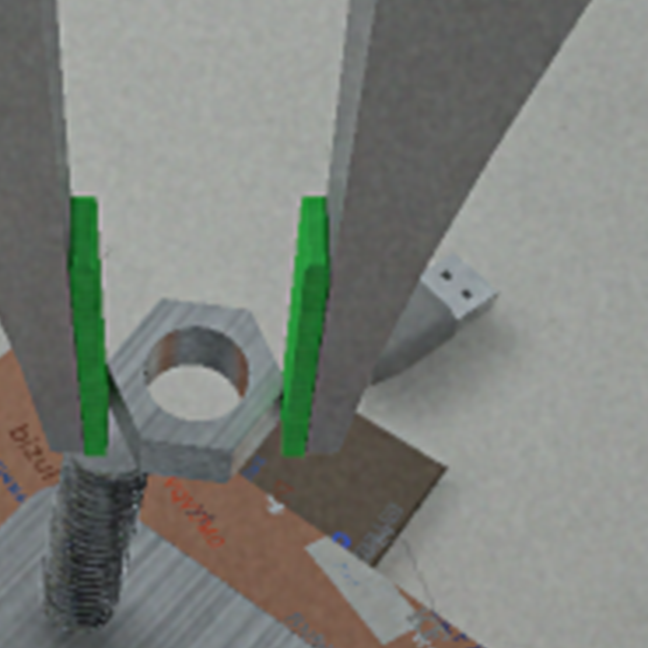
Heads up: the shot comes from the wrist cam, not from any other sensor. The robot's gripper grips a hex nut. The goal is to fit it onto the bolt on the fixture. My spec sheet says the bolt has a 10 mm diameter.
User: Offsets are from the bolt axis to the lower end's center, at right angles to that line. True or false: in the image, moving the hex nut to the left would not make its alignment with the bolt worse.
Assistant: True

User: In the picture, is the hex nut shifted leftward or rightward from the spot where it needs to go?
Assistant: It's shifted rightward.

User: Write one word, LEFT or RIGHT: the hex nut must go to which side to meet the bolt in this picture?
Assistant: LEFT

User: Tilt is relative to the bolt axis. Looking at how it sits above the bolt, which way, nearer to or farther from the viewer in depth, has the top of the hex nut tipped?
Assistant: Toward the viewer

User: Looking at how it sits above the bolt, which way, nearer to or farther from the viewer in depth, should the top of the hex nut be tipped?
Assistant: Away from the viewer

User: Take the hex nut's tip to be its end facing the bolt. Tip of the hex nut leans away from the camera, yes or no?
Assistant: Yes

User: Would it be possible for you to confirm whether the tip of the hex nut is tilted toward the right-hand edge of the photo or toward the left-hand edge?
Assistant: It is tilted toward the right-hand edge.

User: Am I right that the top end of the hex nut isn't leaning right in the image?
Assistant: Yes

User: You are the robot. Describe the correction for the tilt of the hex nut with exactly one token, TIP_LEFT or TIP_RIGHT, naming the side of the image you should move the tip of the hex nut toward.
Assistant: TIP_LEFT
